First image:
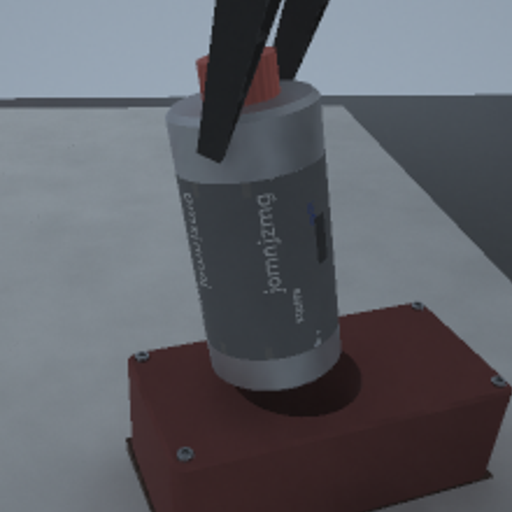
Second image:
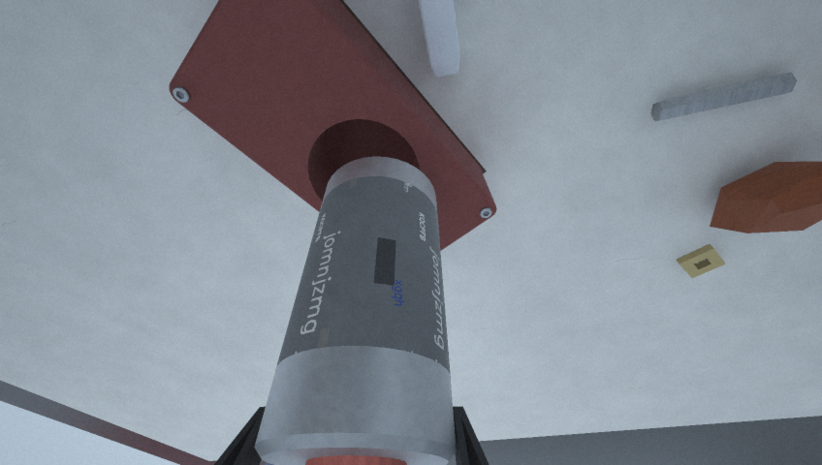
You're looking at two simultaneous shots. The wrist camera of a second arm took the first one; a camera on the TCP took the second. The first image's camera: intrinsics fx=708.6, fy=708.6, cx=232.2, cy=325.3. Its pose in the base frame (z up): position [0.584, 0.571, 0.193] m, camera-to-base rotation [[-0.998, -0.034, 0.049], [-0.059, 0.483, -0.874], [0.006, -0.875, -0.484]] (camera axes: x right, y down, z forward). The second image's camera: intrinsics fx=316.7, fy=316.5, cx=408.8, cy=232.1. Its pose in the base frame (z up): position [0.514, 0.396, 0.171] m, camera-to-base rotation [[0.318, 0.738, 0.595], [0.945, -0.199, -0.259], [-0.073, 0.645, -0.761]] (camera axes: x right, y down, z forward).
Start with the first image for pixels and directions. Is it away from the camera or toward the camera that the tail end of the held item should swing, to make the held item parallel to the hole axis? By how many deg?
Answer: toward, 3 deg
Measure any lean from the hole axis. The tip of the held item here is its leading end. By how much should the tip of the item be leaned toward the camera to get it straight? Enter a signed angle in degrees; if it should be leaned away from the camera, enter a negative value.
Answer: -3°
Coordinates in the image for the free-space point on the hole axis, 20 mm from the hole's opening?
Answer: [300, 328]
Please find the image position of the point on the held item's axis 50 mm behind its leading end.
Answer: [258, 227]
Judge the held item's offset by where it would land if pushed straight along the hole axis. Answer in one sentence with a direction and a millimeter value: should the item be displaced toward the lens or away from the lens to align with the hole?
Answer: It should be displaced 6 mm away from the lens.
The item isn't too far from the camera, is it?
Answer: No, it isn't.
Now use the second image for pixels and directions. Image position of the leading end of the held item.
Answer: [381, 199]
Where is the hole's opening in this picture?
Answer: [364, 175]
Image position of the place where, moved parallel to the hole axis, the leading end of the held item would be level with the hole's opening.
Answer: [383, 187]
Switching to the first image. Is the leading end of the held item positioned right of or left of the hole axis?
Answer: left
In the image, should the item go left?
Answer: No
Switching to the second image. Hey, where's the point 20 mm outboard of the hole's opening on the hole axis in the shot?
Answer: [358, 198]
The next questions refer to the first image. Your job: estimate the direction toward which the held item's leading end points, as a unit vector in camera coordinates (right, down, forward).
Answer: [0.14, 0.86, 0.49]
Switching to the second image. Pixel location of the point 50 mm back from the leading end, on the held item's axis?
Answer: [371, 303]
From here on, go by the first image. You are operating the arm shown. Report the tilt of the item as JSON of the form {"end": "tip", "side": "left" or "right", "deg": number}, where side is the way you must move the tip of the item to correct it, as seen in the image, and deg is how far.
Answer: {"end": "tip", "side": "left", "deg": 11}
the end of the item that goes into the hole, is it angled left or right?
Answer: right
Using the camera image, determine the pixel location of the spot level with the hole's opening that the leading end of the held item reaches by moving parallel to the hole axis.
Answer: [273, 381]
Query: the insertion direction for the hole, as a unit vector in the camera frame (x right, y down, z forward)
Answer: [-0.04, 0.83, 0.56]
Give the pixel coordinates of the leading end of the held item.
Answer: [276, 356]
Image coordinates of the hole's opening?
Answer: [295, 372]
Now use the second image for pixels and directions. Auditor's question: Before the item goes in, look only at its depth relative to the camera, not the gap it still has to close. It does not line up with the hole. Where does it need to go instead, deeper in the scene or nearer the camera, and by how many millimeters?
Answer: Nearer the camera, 4 mm
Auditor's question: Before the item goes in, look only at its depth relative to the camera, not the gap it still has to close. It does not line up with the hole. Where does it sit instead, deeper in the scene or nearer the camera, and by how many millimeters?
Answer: Deeper in the scene, 4 mm
